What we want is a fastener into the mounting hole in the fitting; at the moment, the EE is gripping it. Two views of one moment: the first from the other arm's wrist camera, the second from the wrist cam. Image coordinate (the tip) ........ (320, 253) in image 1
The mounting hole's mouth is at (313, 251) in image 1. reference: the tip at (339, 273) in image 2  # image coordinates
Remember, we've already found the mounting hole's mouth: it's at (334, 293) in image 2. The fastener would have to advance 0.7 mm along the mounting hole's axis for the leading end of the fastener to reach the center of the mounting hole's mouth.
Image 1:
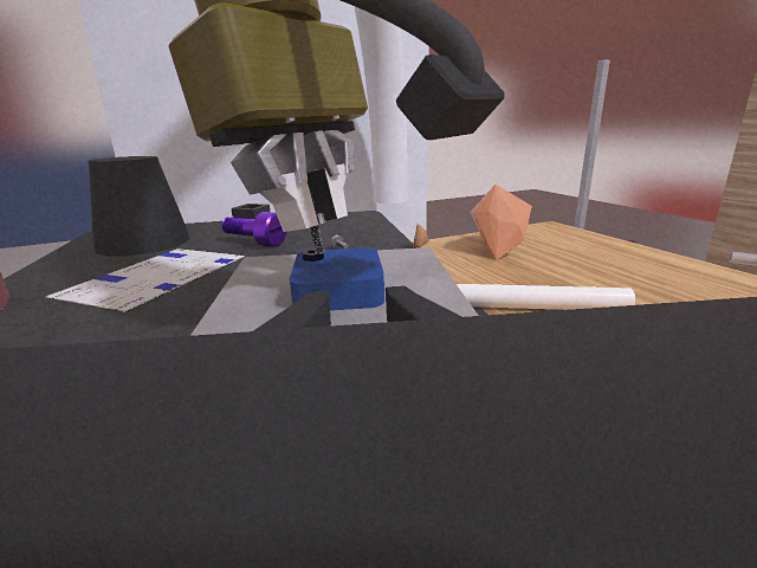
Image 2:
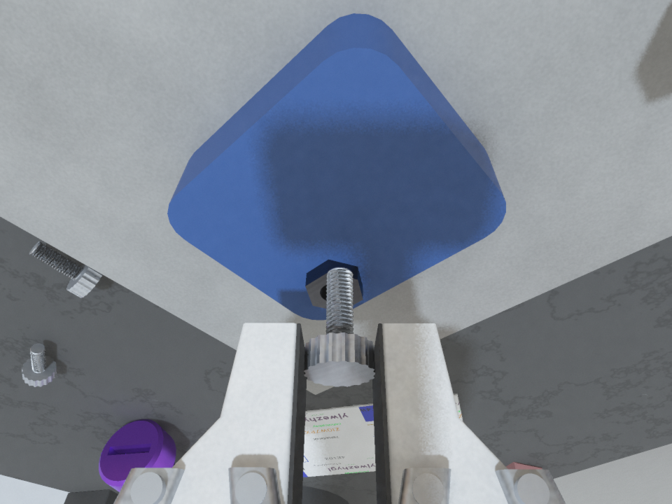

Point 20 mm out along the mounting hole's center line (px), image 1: (310, 220)
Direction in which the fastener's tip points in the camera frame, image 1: [0.19, 0.95, 0.26]
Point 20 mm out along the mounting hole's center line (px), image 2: (331, 365)
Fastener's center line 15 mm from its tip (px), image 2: (339, 334)
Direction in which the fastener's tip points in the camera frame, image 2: [0.01, -0.82, 0.57]
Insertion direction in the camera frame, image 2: [0.03, -0.70, 0.72]
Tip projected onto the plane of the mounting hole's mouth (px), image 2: (339, 271)
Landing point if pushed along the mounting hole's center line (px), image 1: (320, 254)

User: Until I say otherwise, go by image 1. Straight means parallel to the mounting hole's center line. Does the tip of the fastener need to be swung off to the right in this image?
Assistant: No.

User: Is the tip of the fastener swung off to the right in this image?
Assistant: Yes.

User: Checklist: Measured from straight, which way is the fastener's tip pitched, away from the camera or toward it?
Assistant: The tip is pitched 7° toward the camera.

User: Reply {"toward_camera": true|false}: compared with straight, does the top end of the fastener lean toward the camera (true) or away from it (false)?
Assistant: {"toward_camera": false}

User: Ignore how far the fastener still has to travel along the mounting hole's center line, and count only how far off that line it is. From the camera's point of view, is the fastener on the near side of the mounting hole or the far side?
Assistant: The near side.
